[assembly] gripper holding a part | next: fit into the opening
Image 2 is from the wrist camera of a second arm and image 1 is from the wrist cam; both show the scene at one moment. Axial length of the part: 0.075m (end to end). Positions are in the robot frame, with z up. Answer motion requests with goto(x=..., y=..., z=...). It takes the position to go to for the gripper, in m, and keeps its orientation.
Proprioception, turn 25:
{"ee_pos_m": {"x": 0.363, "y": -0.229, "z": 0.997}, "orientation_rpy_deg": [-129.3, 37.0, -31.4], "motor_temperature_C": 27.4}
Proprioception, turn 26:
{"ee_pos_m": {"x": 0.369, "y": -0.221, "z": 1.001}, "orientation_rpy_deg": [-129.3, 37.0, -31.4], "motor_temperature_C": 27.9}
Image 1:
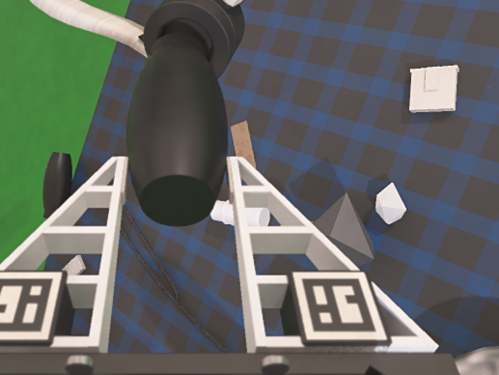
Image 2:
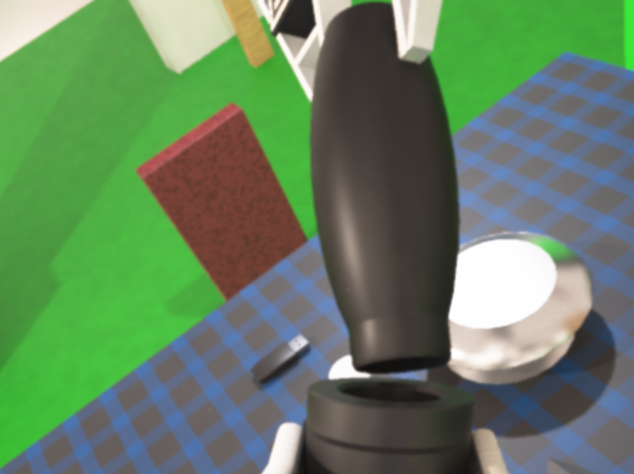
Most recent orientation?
[-129.3, 37.0, -31.4]
